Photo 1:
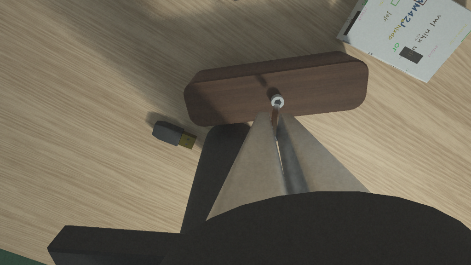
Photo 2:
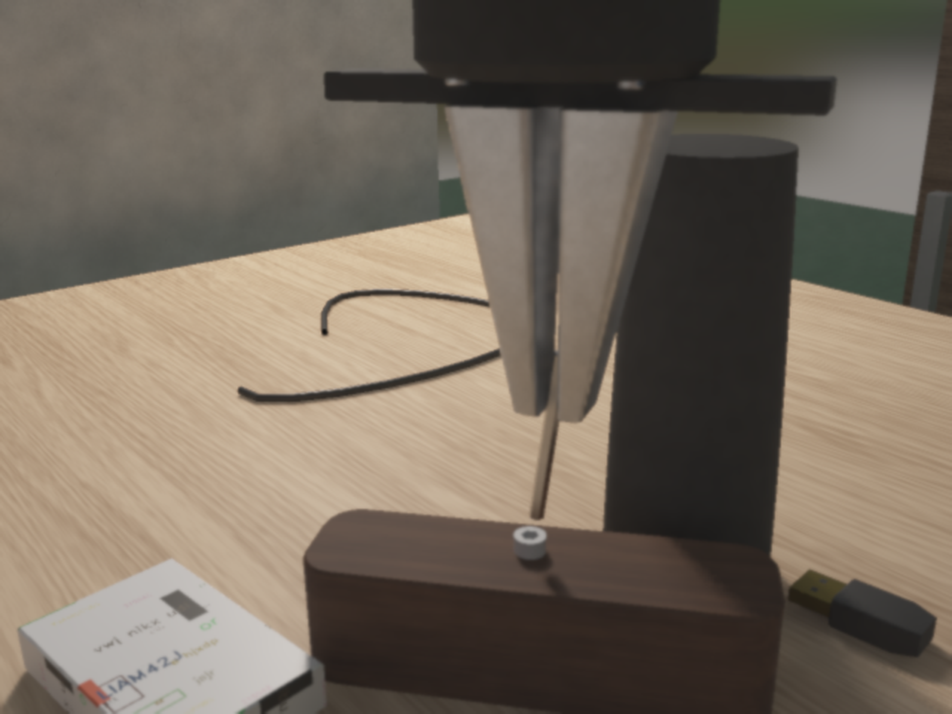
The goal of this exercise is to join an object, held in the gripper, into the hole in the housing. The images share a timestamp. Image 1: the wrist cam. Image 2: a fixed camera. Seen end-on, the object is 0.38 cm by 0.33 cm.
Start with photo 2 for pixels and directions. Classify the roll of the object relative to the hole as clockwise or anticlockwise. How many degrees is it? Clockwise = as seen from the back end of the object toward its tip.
Can't tell exactly from this view: somewhere between 33° clockwise and 7° anticlockwise. A closer look or another angle would help.
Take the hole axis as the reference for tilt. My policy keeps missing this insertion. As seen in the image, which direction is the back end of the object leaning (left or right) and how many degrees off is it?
Right, 7 degrees
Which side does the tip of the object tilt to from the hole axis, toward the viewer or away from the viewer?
away
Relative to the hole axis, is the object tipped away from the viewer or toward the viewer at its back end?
toward
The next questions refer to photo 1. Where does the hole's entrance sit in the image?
(277,102)
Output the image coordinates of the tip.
(276,106)
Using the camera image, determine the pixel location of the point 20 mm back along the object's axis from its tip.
(275,118)
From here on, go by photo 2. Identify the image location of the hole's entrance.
(530,535)
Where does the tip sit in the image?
(536,516)
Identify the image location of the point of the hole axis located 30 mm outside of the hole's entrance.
(531,420)
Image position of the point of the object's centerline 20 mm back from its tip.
(547,445)
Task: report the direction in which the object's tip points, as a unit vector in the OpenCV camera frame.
[-0.10, 0.89, 0.44]
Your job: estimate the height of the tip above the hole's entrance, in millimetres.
5
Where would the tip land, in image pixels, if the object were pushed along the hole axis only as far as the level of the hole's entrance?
(536,534)
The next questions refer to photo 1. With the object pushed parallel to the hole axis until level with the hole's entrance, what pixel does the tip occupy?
(275,103)
